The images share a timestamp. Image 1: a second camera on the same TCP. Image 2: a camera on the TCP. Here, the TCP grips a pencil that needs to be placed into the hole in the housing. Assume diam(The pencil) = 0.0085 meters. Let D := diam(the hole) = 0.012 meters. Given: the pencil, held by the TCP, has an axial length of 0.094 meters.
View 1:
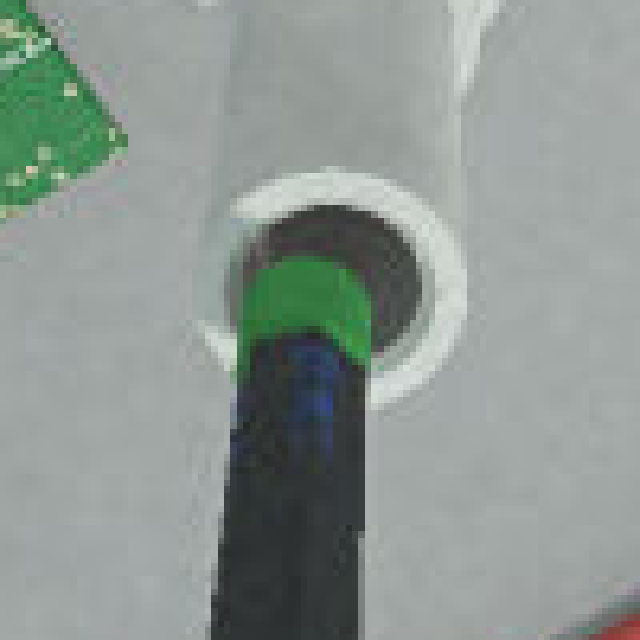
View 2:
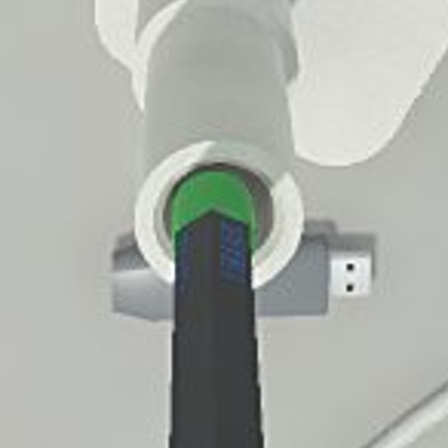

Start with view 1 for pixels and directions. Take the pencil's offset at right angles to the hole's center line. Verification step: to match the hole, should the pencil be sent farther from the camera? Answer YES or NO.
NO

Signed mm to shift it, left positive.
-1.6 mm

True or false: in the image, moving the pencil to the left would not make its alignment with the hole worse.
False

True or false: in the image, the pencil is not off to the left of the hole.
False
